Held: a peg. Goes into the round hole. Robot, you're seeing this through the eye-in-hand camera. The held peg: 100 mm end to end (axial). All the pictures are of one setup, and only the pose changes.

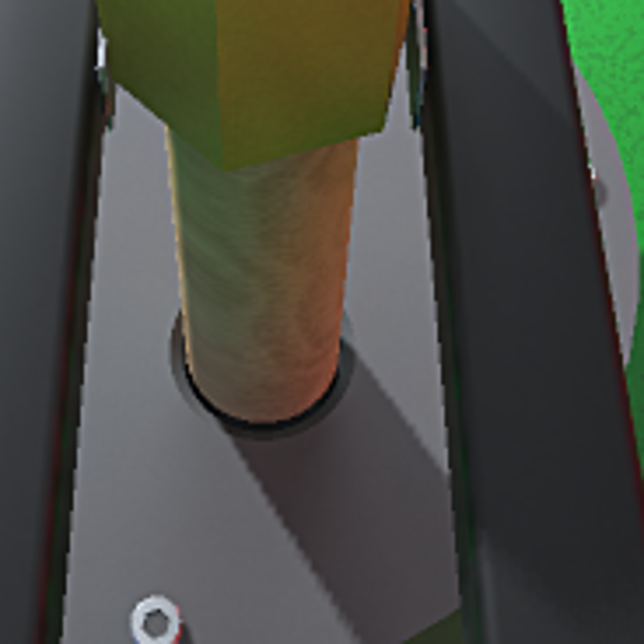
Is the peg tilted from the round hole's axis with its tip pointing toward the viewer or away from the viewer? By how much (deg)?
0 degrees

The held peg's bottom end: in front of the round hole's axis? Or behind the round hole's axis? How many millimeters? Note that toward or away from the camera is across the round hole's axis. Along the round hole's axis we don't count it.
0.0 mm

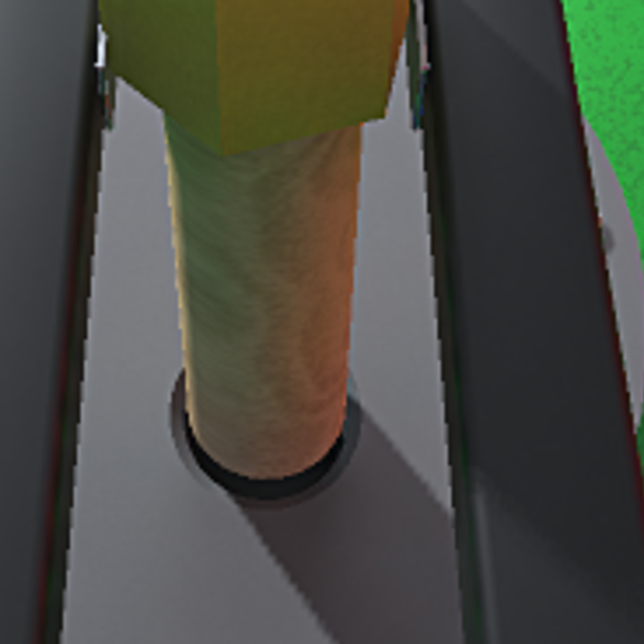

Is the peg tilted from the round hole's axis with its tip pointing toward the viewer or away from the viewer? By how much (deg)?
7 degrees toward

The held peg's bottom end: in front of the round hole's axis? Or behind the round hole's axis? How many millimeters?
0.5 mm behind

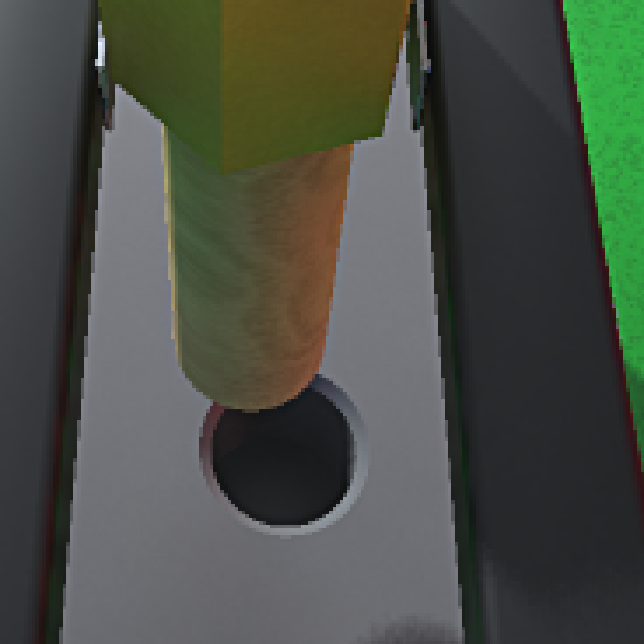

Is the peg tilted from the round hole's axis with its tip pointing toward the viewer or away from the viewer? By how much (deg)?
2 degrees away

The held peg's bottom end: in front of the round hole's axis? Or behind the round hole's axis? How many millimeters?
3.9 mm behind

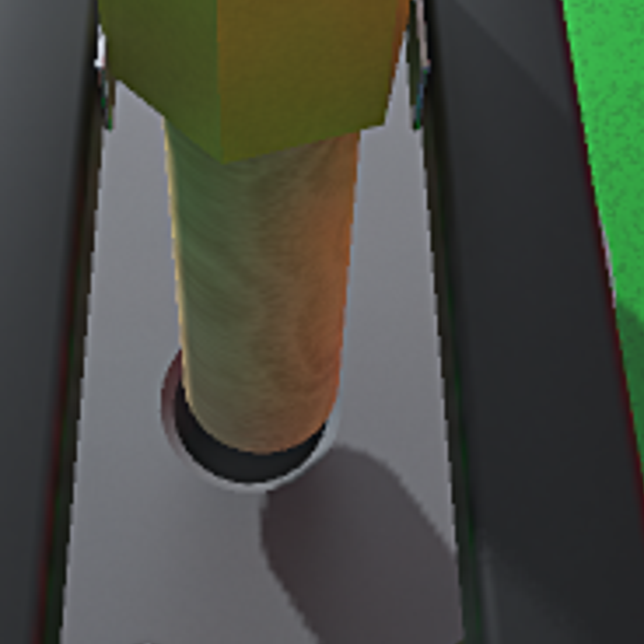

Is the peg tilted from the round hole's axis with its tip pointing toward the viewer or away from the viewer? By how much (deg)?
2 degrees toward

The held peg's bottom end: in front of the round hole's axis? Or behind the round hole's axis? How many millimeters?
1.5 mm in front
